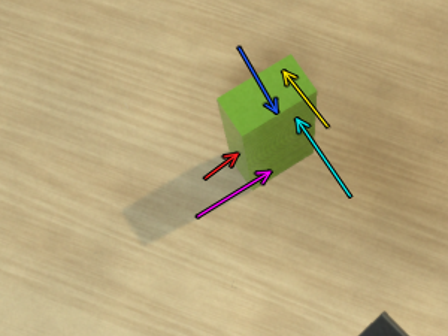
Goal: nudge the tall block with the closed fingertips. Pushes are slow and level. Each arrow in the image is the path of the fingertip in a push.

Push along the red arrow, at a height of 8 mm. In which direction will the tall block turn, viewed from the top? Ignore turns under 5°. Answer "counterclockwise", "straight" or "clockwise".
clockwise
